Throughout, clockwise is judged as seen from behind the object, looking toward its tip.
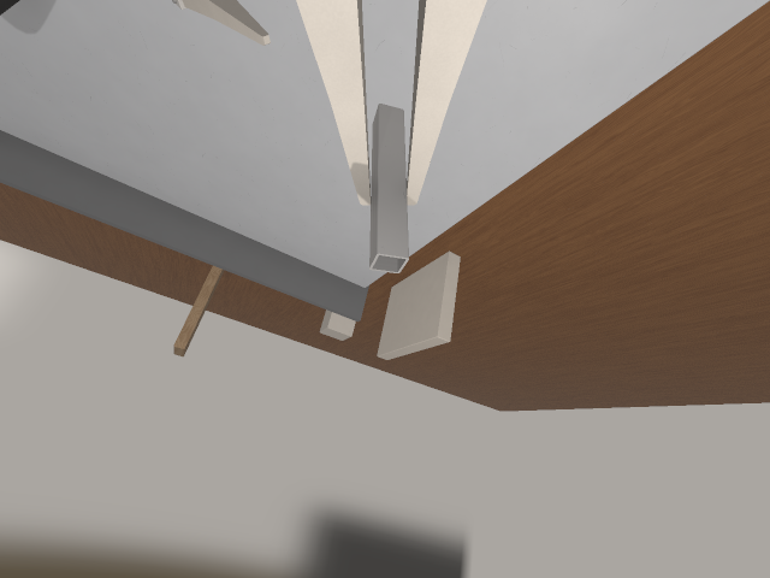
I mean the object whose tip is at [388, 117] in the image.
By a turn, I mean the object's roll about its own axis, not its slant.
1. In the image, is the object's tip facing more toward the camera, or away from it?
Away
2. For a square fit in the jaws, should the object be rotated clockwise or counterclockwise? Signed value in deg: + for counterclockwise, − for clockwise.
+16
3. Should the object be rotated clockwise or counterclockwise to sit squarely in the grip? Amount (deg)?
16 degrees counterclockwise
